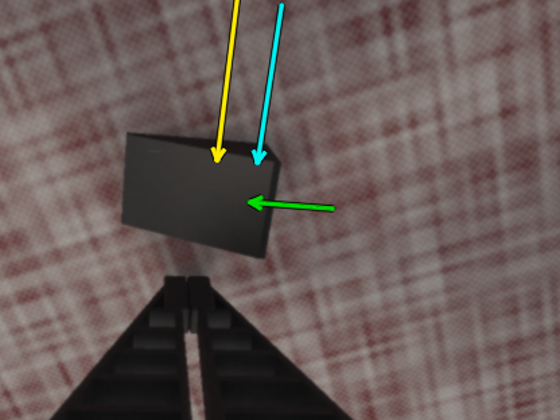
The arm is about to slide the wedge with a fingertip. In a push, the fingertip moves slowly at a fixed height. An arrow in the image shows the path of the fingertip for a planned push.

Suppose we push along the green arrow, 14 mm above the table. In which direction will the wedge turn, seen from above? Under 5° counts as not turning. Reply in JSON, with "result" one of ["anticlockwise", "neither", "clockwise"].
{"result": "neither"}
